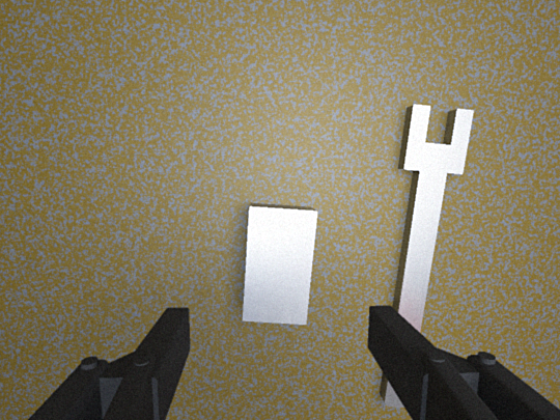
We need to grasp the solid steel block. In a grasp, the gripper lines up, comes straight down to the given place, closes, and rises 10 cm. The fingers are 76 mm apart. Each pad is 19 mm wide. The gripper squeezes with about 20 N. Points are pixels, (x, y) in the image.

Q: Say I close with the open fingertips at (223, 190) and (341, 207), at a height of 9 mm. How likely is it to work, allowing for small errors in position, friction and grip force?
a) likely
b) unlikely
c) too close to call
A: c
